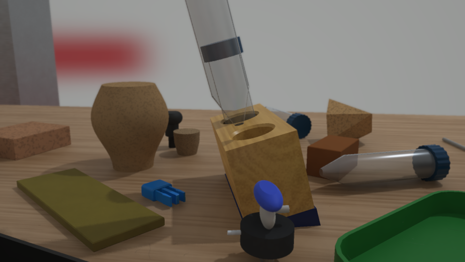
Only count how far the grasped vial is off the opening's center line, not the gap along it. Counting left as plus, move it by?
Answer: -7 mm
